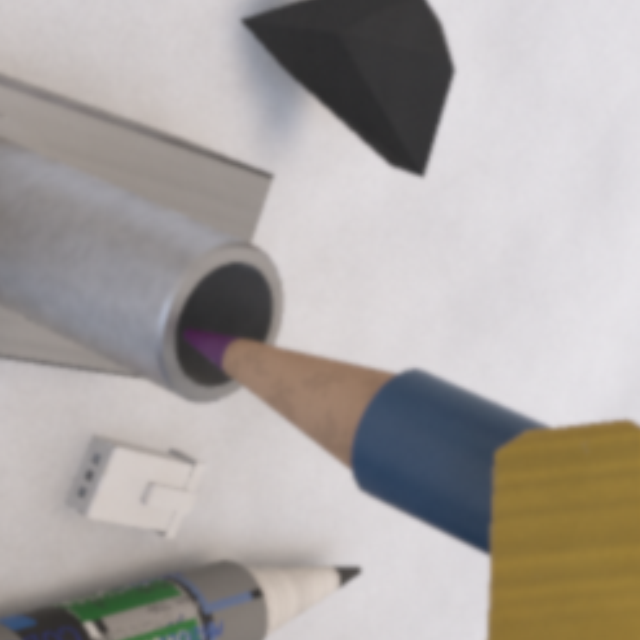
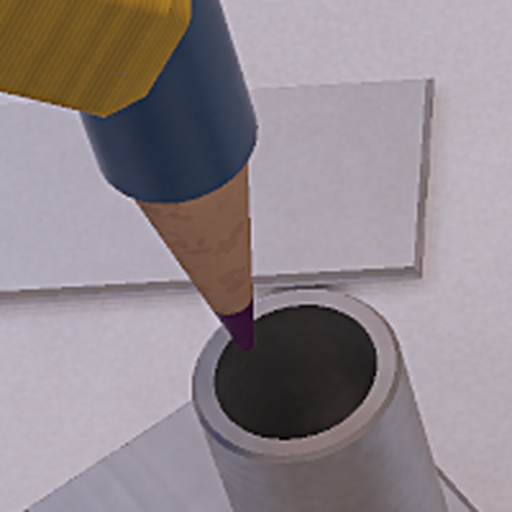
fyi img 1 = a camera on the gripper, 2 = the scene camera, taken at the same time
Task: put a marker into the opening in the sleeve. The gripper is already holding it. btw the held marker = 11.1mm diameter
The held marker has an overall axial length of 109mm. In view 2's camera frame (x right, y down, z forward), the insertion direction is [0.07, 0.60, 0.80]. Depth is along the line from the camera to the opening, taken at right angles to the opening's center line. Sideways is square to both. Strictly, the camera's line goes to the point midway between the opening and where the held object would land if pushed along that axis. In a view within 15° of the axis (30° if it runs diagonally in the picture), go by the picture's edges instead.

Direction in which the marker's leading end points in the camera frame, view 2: [0.07, 0.60, 0.80]
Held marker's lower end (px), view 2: [246, 344]
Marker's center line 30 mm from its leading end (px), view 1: [453, 459]
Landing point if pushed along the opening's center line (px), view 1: [186, 333]
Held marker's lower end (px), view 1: [188, 334]
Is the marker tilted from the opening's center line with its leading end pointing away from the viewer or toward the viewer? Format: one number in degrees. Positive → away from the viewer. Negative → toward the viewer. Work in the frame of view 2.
0
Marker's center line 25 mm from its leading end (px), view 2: [174, 131]
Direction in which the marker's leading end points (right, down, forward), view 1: [-0.82, -0.38, 0.42]
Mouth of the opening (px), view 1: [225, 325]
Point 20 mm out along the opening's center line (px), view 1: [392, 403]
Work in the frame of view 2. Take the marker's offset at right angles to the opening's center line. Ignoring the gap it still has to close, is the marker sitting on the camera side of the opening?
No
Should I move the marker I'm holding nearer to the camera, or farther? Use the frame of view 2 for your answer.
I should move it nearer.
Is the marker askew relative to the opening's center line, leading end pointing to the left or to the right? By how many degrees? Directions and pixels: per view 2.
0°
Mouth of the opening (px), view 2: [295, 371]
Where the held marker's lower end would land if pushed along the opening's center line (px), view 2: [247, 345]
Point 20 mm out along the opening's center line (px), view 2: [239, 203]
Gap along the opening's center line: 0.0002 m
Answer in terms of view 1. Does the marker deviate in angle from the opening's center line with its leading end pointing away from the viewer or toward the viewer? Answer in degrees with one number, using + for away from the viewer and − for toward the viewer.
0
